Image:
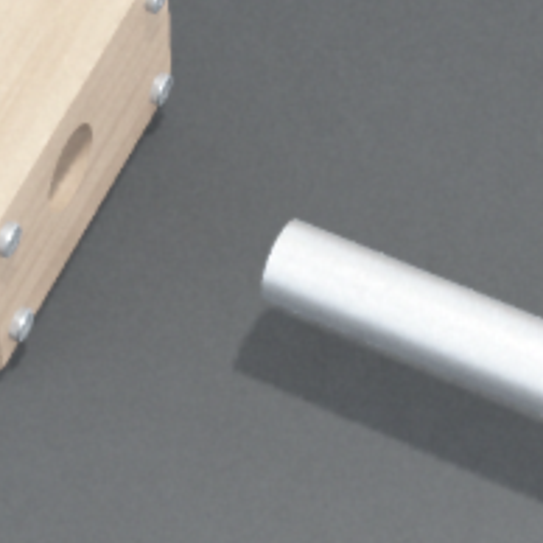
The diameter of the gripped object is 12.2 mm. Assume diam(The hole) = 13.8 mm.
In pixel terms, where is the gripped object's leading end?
[280, 259]
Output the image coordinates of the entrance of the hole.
[70, 168]
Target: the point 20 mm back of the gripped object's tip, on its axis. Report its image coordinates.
[409, 312]
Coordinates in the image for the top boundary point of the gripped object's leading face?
[296, 219]
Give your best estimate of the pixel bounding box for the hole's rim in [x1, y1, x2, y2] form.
[48, 123, 92, 213]
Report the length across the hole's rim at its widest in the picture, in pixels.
95 px
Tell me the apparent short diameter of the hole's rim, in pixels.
29 px
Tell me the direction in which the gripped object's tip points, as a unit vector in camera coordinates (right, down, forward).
[-0.89, -0.38, 0.24]
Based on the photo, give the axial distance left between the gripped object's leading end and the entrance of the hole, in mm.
33.7 mm
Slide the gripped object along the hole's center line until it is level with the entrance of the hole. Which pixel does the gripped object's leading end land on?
[66, 176]
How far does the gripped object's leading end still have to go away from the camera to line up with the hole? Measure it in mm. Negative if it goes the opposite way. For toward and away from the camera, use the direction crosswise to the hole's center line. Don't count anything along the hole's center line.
0.2
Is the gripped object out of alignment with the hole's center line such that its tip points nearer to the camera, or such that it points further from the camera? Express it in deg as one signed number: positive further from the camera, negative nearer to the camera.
1
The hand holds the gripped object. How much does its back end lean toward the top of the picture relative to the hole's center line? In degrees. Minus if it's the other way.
-1
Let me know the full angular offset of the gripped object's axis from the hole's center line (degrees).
2 degrees
